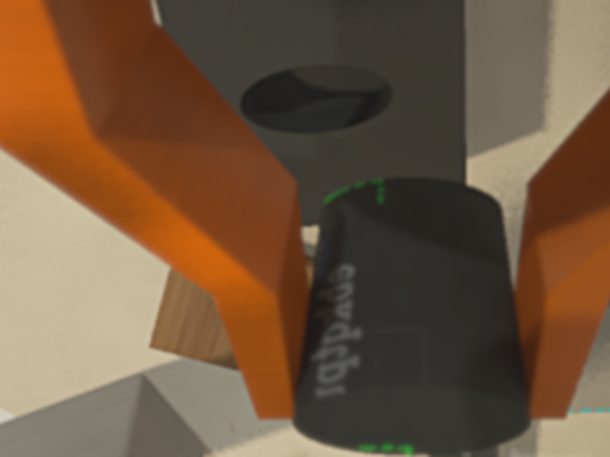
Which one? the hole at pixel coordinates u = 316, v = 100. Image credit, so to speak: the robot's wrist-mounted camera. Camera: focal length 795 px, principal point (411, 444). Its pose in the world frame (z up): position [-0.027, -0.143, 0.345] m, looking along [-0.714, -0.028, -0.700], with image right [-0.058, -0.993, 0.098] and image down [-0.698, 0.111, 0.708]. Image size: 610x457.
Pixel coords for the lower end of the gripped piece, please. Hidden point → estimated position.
(411, 213)
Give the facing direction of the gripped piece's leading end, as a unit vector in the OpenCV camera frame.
[0.00, -0.75, 0.66]
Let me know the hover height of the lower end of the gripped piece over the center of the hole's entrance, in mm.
38.5 mm
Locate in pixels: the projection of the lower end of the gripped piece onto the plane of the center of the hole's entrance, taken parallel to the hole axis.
(391, 110)
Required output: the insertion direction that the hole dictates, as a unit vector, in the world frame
[0.00, 0.00, -1.00]
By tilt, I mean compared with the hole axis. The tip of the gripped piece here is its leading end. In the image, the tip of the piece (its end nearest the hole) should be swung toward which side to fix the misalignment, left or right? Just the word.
left
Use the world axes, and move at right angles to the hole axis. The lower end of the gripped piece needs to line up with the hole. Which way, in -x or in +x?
+x
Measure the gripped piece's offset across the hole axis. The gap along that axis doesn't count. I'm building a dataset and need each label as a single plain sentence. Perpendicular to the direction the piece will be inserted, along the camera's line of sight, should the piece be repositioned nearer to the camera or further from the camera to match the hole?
It should be repositioned nearer to the camera.
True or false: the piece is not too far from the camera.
False
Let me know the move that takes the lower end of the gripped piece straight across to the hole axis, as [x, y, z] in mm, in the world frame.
[3.2, 13.7, 0.0]
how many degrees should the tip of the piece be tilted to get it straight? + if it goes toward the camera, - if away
-3°
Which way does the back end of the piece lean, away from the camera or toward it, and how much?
Away from the camera, 3 degrees.
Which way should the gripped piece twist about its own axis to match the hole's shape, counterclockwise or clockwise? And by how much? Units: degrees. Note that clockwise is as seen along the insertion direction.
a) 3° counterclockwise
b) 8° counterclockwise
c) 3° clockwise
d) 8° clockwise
a
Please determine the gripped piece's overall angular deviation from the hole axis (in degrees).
7°
